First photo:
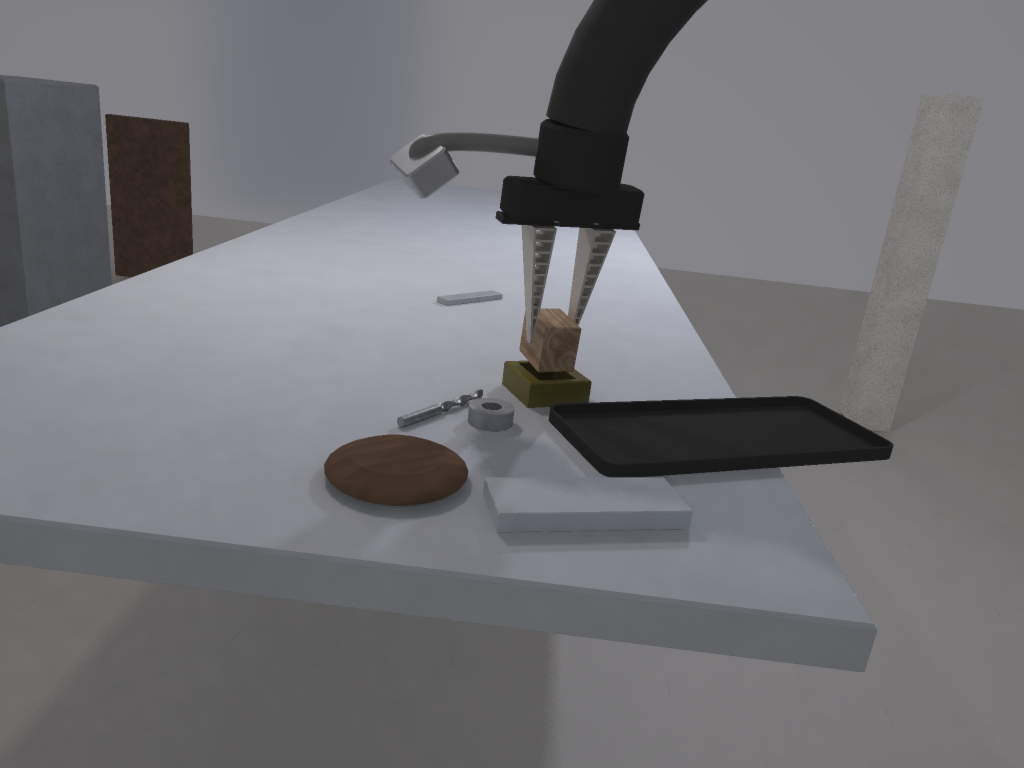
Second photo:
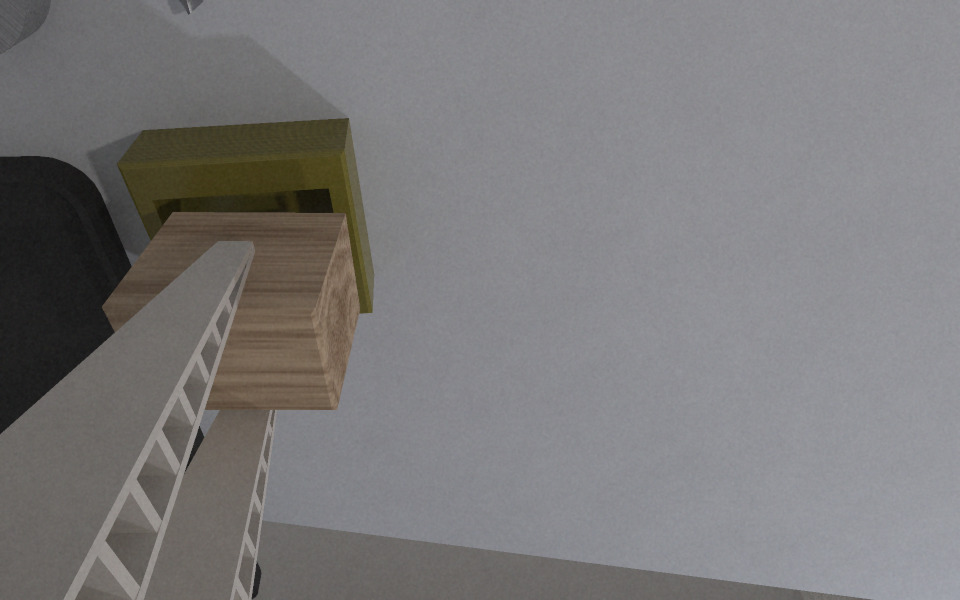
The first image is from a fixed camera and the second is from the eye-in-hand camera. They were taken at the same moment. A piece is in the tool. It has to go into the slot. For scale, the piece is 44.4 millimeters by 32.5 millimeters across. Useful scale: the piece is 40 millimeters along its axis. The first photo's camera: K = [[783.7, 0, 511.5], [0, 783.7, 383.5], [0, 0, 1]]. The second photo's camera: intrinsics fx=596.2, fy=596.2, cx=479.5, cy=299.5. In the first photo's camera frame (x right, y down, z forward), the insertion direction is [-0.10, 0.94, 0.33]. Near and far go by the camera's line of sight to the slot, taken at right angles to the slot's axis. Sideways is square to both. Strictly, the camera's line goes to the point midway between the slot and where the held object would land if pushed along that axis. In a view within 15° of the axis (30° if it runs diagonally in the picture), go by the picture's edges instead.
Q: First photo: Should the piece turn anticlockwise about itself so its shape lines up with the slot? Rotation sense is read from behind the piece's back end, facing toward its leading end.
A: yes
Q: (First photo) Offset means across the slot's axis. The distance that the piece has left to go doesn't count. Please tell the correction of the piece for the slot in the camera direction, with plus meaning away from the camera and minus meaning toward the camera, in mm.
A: -5.0 mm
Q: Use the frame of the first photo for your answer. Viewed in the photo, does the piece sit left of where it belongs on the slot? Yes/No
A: Yes
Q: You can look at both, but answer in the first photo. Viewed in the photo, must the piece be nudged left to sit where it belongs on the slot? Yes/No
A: No
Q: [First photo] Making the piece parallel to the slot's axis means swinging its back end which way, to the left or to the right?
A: left
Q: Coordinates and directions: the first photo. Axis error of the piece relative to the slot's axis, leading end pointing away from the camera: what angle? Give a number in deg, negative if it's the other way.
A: 5
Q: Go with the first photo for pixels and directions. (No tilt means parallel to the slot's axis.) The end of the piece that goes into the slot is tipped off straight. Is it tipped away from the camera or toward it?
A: away
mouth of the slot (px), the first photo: (546, 370)
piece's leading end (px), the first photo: (545, 361)
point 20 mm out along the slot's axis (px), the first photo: (549, 348)
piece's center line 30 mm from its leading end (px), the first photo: (551, 328)
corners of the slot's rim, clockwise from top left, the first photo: (517, 362), (553, 361), (576, 379), (539, 380)
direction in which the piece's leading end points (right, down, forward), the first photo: [-0.14, 0.90, 0.42]
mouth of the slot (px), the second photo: (257, 246)
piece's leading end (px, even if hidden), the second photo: (273, 261)
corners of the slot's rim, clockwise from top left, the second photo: (152, 200), (328, 188), (348, 287), (193, 299)
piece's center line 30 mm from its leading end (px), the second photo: (240, 335)
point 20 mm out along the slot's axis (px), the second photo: (244, 290)
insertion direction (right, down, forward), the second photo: [-0.11, -0.64, 0.76]
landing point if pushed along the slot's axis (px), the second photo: (277, 248)
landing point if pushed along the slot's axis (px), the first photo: (544, 368)
